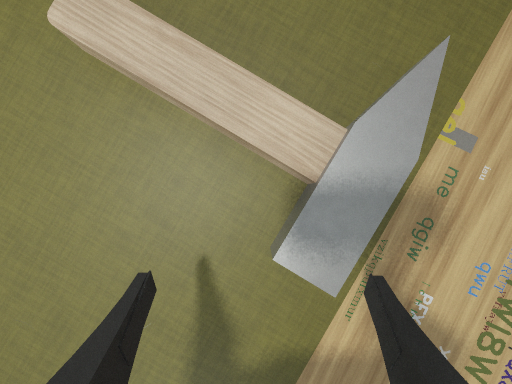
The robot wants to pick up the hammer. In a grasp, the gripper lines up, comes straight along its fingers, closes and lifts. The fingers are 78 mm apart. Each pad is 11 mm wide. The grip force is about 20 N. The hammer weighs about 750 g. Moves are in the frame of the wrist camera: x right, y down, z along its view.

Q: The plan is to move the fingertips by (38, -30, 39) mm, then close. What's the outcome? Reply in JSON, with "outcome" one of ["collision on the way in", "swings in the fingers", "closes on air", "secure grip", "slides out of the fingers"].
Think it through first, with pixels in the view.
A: Open fingertips: (257, 197) and (413, 199)
Their height above the table: 8 mm
Way in: clear.
The fingers overlap it by 32 mm from their tips.
Width at the pads: 49 mm
Once gripped, the pads press on it head-on.
Weight: about 750 g
Center of mass: (339, 174)
The pads can hold that.
Answer: {"outcome": "secure grip"}
